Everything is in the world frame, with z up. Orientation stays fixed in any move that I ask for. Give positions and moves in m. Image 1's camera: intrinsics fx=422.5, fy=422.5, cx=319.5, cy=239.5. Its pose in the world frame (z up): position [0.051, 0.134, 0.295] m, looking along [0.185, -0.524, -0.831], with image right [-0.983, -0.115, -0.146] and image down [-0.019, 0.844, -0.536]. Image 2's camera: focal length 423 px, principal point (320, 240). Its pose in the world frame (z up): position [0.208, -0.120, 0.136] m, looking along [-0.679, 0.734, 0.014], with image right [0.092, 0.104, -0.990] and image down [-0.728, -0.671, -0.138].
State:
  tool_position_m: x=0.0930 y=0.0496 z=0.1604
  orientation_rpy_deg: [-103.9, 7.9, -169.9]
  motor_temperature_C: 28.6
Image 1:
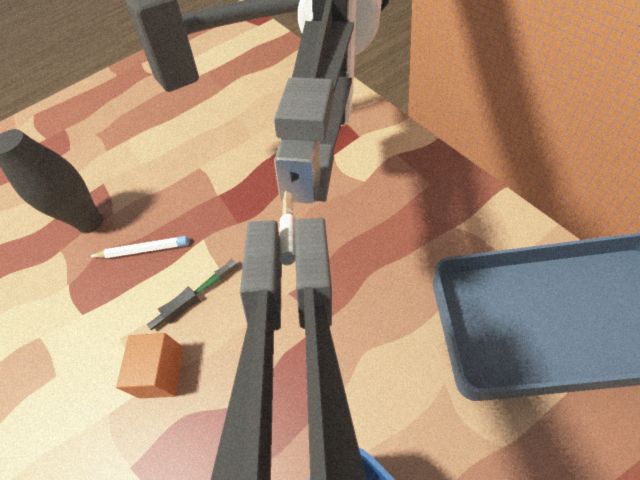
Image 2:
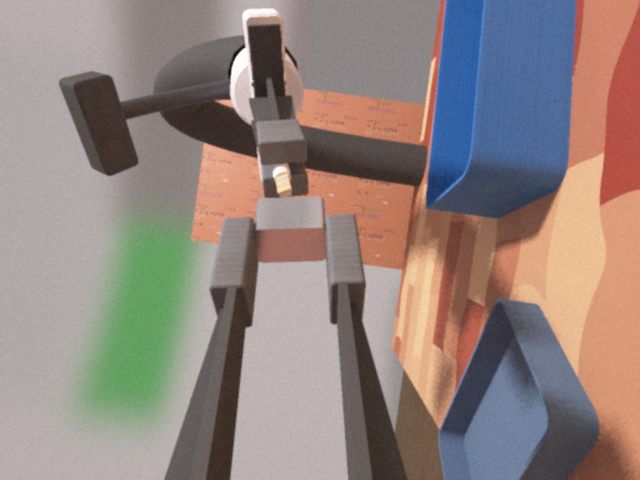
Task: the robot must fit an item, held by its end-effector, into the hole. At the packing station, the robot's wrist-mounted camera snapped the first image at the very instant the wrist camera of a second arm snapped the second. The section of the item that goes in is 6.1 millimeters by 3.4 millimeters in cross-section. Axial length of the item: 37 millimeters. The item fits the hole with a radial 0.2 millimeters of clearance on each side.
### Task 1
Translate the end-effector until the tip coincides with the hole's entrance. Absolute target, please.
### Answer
x=0.0920 y=0.0376 z=0.1592
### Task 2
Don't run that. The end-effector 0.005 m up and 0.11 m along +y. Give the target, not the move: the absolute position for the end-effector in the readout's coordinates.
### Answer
x=0.0930 y=0.1596 z=0.1654
